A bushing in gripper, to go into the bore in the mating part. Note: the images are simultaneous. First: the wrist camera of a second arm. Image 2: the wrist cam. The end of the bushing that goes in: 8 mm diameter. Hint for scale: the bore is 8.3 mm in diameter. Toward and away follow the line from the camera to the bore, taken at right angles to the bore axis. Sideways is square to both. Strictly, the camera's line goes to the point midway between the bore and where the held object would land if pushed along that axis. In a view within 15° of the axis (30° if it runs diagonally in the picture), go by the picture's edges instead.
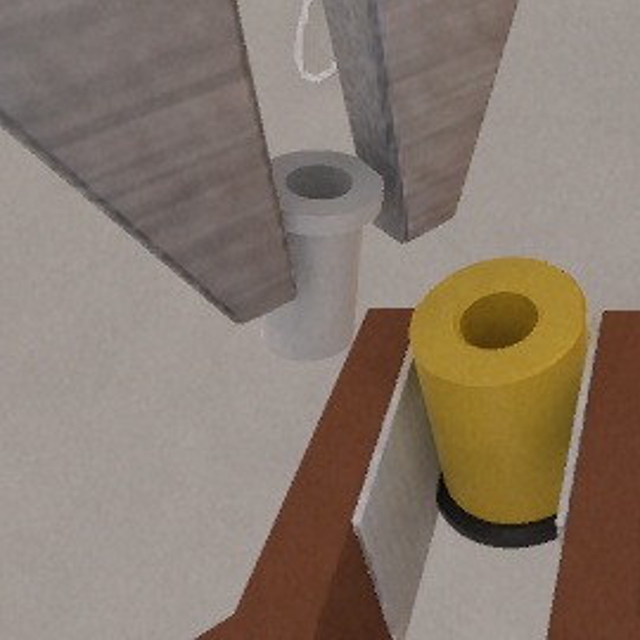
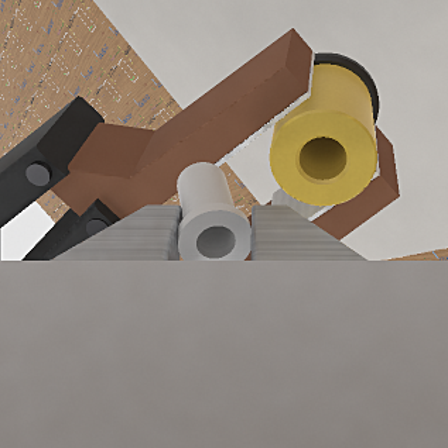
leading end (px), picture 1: (308, 333)
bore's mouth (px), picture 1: (498, 315)
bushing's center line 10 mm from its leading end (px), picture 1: (315, 245)
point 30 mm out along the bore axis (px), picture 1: (455, 92)
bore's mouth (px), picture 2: (322, 160)
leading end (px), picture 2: (201, 184)
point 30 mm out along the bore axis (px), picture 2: (319, 255)
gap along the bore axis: 12.1 mm
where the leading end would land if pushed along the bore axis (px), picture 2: (212, 151)
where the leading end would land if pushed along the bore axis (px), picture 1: (335, 418)

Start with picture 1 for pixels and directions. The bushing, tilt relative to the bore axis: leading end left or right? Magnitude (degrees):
15 deg left

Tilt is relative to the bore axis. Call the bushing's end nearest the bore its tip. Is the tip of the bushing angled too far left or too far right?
Too far left

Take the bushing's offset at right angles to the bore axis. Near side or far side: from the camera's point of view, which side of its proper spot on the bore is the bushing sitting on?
Near side

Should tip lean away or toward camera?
away

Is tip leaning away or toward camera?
toward
